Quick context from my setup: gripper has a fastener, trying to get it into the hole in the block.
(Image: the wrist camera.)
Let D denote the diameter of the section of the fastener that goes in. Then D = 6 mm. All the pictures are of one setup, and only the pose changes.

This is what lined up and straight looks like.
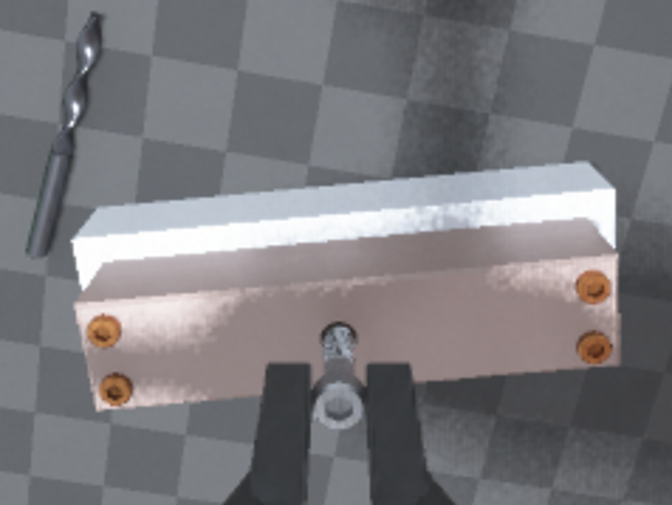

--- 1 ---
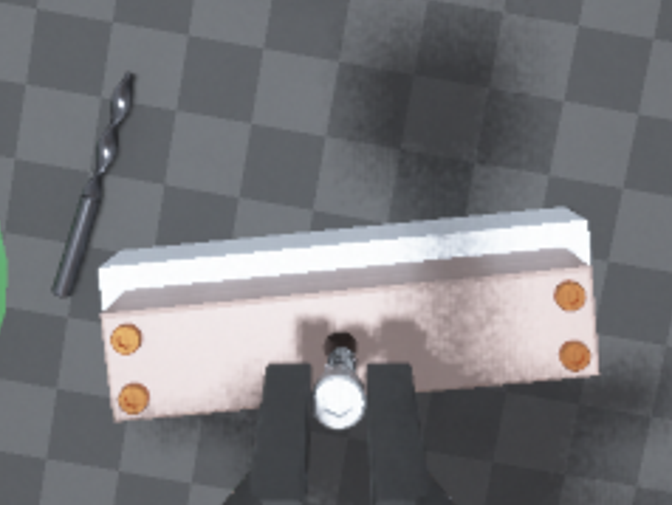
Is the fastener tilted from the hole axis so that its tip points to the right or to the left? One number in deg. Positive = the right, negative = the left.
2
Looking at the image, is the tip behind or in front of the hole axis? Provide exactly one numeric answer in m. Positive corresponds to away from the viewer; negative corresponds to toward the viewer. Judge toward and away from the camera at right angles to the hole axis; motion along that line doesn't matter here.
-0.002
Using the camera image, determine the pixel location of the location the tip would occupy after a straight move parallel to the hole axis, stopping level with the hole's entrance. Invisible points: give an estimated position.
(341, 338)
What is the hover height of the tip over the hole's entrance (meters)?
0.014 m

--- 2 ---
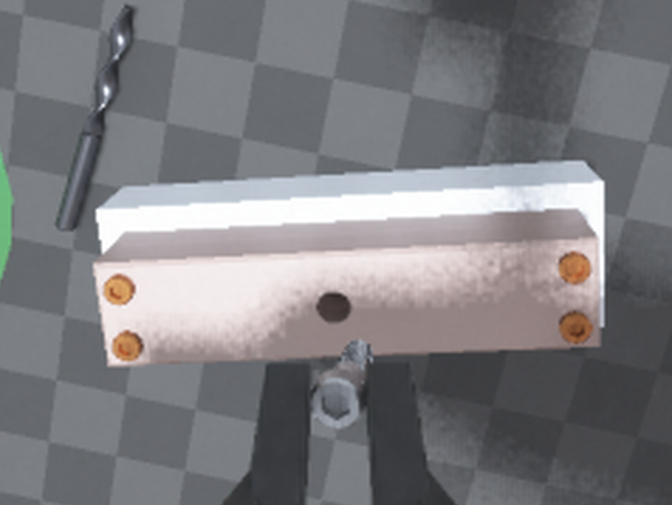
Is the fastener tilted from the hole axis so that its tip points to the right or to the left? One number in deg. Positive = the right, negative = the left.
8
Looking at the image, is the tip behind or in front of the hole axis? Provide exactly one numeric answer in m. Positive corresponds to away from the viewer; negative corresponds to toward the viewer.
0.003
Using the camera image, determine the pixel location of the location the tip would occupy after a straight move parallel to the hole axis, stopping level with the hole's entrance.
(361, 325)
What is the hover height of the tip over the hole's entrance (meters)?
0.012 m

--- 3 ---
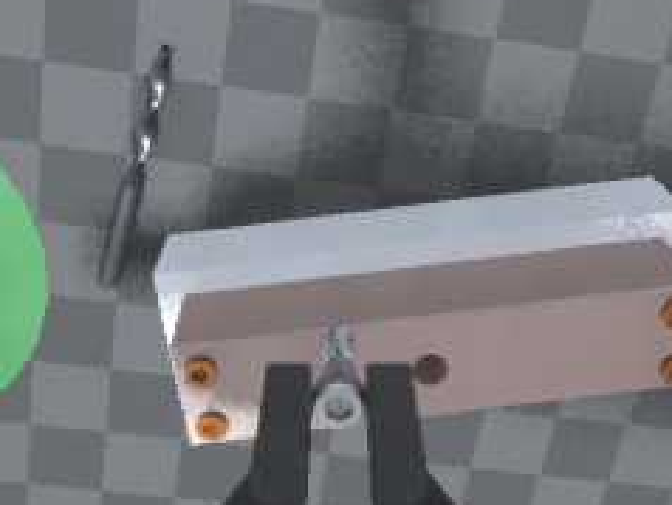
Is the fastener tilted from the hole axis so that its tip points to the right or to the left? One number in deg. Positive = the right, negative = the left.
2
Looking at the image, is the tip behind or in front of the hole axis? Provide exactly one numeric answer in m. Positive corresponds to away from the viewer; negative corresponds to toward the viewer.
-0.011
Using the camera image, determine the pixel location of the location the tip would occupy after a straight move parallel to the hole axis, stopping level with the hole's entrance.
(338, 337)
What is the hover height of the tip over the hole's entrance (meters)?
0.000 m

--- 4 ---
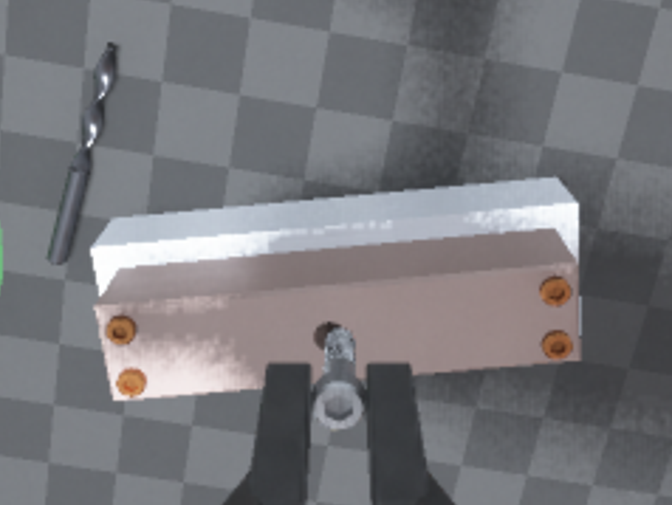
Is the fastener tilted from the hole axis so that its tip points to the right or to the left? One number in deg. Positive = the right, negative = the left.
1
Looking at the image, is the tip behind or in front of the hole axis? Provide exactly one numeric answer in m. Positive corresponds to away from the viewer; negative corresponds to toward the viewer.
-0.009
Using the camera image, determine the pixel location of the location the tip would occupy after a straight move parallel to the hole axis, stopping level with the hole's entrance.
(340, 298)
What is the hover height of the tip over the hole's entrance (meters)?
0.018 m

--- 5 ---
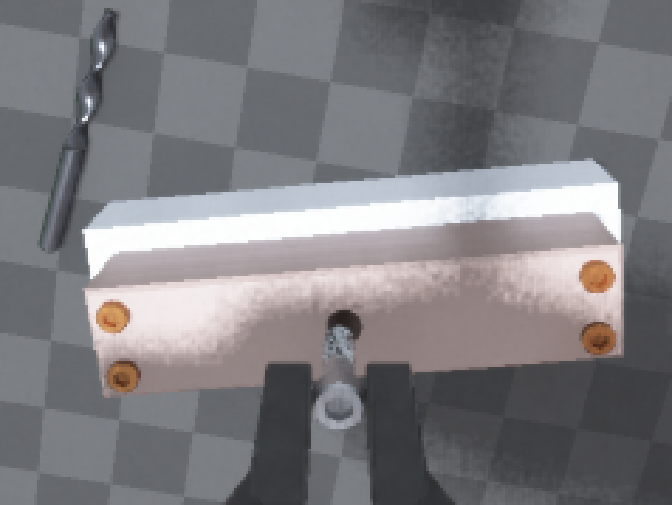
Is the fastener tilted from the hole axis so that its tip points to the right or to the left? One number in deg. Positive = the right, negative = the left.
-1
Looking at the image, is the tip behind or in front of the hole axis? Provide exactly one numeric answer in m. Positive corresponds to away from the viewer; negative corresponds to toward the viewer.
0.002
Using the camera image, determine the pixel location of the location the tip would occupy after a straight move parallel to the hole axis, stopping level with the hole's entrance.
(339, 333)
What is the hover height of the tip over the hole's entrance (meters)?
0.002 m

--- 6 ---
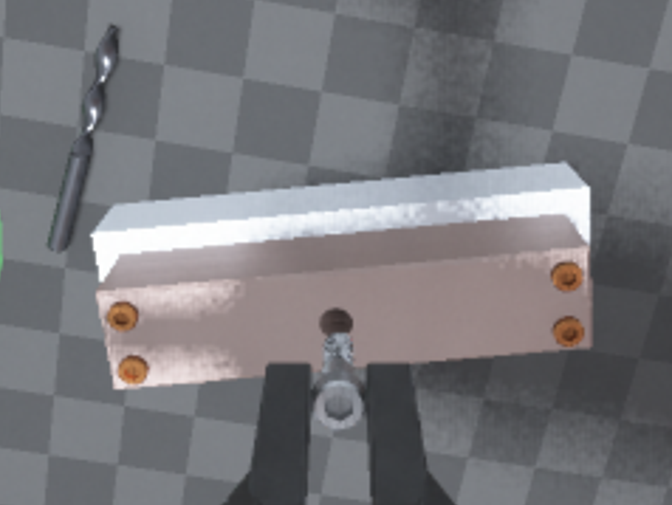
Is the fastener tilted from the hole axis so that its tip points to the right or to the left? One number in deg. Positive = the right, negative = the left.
0
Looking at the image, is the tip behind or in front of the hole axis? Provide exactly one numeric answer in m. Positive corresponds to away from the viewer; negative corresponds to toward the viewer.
-0.004
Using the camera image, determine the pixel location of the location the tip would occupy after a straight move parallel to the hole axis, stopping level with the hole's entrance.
(338, 308)
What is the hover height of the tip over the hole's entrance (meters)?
0.015 m

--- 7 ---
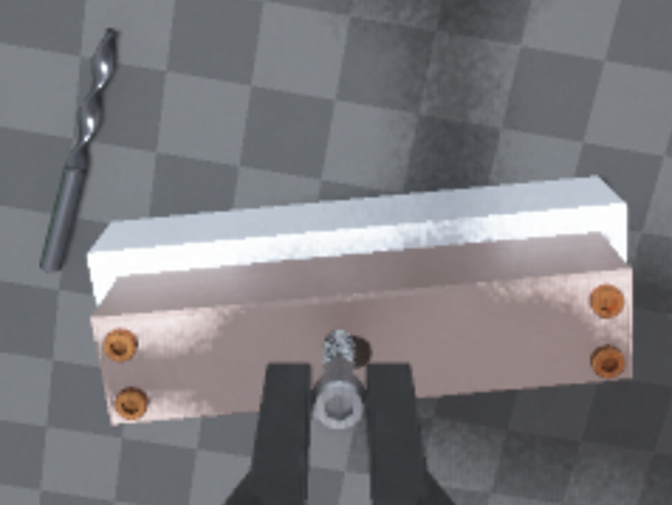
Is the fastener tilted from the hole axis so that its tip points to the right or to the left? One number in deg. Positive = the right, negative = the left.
0
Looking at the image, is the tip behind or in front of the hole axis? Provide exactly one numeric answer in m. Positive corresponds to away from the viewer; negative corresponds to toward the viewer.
-0.002
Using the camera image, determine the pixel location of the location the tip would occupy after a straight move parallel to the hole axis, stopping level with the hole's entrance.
(338, 342)
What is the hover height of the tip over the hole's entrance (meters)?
0.000 m
